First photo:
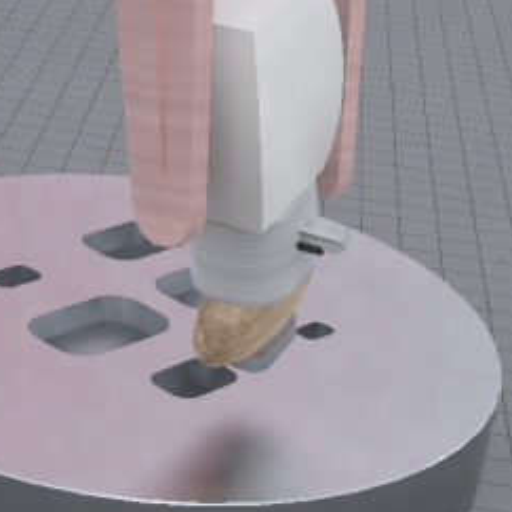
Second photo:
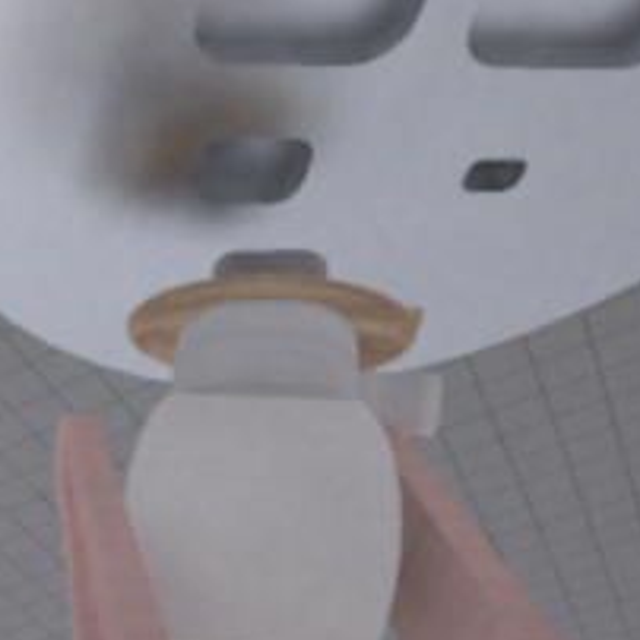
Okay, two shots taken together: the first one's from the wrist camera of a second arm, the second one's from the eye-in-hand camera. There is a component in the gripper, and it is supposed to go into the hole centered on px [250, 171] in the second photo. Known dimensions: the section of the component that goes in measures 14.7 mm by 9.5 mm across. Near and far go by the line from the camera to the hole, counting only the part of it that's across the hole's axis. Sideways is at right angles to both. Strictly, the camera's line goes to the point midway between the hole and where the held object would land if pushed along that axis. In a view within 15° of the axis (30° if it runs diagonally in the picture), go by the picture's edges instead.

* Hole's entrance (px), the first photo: (194,377)
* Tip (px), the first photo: (258,345)
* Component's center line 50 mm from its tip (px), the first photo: (247,89)
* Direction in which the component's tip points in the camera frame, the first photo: [0.10, 0.80, 0.60]
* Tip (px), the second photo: (268,276)
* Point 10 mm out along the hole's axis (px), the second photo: (267,216)
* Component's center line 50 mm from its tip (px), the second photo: (250,560)
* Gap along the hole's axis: 9.9 mm
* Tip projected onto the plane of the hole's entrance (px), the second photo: (252,232)
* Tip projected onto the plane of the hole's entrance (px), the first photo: (250,396)
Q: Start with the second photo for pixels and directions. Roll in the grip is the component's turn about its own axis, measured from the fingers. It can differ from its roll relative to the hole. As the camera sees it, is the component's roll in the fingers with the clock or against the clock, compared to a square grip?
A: against the clock
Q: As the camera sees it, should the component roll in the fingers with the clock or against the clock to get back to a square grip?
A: with the clock
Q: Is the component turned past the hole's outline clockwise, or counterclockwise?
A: counterclockwise
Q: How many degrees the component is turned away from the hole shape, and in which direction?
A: 13° counterclockwise
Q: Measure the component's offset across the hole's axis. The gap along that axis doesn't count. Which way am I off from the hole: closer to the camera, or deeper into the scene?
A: Deeper into the scene.
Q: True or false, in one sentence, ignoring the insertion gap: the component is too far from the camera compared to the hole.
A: True, it is too far from the camera.
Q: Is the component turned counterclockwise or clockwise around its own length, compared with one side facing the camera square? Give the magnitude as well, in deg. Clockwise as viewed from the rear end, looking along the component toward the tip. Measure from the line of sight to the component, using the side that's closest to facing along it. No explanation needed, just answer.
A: Clockwise, 2°
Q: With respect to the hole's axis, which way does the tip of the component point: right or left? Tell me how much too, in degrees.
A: Right, 13°
